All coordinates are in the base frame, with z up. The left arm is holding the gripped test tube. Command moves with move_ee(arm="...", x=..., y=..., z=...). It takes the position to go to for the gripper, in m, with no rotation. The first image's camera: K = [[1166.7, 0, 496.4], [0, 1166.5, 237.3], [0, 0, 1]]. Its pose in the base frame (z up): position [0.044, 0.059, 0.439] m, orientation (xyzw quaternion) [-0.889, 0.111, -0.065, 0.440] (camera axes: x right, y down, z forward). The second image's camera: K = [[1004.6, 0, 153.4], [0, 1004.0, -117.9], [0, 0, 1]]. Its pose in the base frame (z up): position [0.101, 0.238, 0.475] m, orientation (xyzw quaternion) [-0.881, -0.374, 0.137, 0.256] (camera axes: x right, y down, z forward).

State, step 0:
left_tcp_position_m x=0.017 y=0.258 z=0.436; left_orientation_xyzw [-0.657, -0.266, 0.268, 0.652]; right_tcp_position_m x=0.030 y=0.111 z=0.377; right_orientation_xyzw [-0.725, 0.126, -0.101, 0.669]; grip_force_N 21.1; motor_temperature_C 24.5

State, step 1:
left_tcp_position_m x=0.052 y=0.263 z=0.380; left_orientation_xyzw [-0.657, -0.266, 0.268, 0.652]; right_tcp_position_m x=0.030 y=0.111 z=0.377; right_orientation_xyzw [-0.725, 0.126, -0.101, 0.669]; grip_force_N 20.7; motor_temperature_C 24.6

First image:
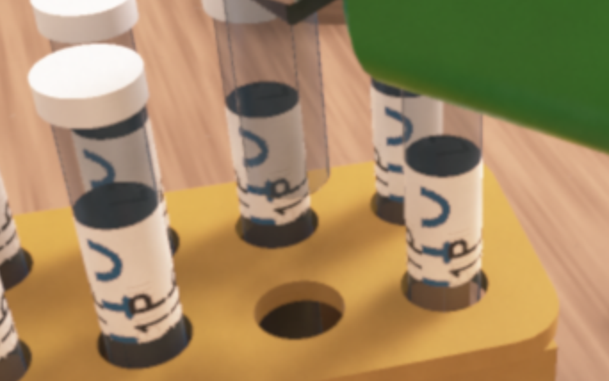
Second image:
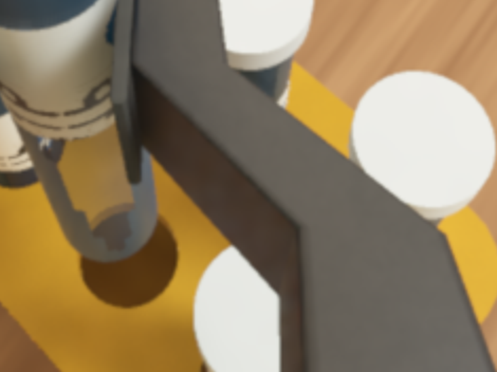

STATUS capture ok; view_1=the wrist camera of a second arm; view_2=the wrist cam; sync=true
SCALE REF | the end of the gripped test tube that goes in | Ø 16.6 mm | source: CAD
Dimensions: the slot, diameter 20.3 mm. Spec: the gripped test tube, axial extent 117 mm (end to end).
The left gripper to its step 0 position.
move_ee(arm="left", x=0.017, y=0.258, z=0.436)
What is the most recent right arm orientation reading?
[-0.725, 0.126, -0.101, 0.669]
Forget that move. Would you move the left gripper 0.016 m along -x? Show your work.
Now at x=0.052 y=0.263 z=0.380
Move by x=-0.016 y=0.000 z=0.000
x: 0.052 - 0.016 = 0.036
y: 0.263 + 0.000 = 0.263
z: 0.380 + 0.000 = 0.380
So: move_ee(arm="left", x=0.036, y=0.263, z=0.380)
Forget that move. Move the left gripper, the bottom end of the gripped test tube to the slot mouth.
move_ee(arm="left", x=0.051, y=0.265, z=0.344)
